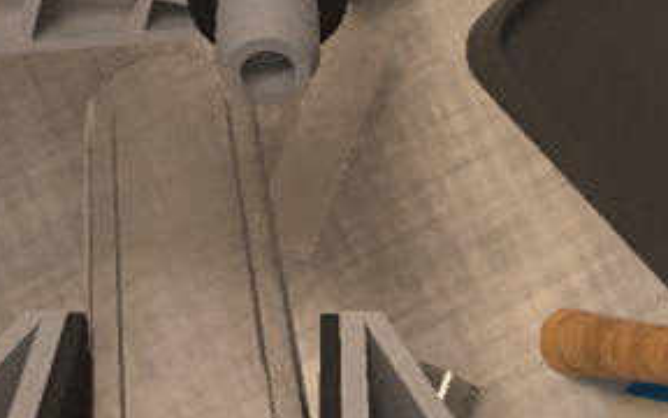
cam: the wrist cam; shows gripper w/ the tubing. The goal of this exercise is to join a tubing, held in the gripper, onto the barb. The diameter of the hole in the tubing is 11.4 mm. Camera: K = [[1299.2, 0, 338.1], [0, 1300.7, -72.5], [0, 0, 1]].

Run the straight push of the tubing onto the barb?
No. Swing the tubing's tail end 7° to the left, pivoting on its leading end. Move the tubing 9.2 mm to the right and 1.1 mm nearer to the camera. Then push it straight on.
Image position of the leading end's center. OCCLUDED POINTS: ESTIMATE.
(171, 120)
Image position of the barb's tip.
(267, 72)
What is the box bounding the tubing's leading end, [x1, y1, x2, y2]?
[85, 52, 256, 183]
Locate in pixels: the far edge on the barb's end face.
(265, 105)
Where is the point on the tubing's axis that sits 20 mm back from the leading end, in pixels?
(185, 277)
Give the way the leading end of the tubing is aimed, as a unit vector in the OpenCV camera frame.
[-0.16, -0.53, 0.83]
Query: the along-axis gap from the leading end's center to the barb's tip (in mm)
6.6
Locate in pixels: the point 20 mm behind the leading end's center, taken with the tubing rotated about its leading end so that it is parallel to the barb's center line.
(156, 277)
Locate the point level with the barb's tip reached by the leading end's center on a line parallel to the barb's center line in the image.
(175, 77)
